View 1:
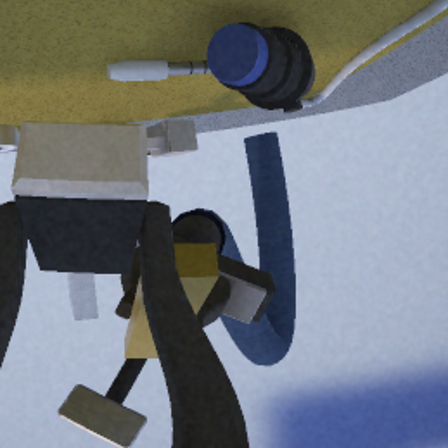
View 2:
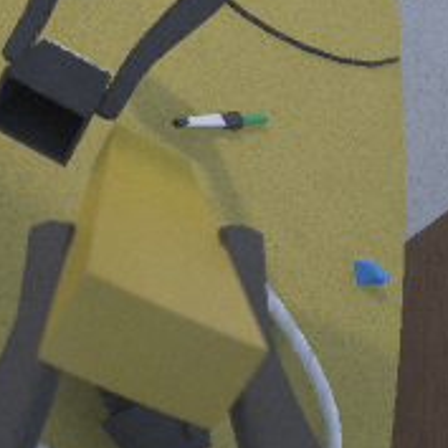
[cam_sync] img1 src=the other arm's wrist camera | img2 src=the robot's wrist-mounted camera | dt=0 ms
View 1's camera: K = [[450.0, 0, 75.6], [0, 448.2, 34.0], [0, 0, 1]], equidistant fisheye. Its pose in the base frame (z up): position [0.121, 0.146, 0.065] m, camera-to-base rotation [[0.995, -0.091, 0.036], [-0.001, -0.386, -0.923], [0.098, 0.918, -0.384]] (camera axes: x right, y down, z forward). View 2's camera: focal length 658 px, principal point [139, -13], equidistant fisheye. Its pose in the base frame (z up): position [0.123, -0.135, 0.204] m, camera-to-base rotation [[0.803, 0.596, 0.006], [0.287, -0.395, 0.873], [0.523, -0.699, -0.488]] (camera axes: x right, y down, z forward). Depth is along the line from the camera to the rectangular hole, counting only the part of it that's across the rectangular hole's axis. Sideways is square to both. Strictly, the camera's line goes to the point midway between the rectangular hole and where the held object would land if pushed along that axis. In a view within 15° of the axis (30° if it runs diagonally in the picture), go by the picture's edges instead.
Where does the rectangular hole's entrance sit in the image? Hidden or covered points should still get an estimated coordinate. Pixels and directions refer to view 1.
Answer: [86, 247]
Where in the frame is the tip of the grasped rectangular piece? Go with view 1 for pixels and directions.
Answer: [183, 260]
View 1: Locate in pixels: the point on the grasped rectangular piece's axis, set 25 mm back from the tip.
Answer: [171, 289]
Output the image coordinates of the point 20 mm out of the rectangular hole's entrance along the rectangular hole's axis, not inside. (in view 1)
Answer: [86, 265]
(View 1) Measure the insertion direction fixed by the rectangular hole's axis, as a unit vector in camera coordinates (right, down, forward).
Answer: [-0.03, -0.73, -0.69]
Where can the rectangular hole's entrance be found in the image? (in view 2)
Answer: [35, 118]
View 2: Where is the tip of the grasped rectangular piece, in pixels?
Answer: [141, 161]
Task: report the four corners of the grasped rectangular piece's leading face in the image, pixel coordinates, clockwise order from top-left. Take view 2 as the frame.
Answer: [114, 122], [188, 159], [166, 198], [93, 161]
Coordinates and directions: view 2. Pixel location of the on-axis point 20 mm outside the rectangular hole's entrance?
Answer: [18, 139]
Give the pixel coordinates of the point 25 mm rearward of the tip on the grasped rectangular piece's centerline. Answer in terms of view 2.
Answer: [142, 182]
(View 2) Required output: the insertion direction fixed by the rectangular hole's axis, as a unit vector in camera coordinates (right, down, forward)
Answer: [0.05, -0.07, 1.00]
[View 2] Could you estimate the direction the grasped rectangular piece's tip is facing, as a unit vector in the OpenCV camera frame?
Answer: [-0.01, 0.06, 1.00]
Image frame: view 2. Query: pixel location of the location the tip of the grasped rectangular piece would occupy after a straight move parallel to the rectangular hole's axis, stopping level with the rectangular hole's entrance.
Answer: [141, 159]
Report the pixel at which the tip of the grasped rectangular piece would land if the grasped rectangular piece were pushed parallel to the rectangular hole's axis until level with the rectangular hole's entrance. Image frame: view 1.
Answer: [183, 259]
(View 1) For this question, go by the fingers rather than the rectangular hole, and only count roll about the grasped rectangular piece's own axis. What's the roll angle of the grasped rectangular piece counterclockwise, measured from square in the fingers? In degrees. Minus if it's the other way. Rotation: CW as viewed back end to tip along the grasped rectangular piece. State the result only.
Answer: -26
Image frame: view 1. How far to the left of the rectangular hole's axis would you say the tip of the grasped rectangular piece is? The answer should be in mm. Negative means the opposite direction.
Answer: -31
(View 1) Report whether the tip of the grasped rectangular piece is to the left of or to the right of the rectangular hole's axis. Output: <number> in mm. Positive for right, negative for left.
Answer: 31
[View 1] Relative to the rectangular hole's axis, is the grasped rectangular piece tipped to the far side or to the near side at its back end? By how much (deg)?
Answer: 8° to the near side
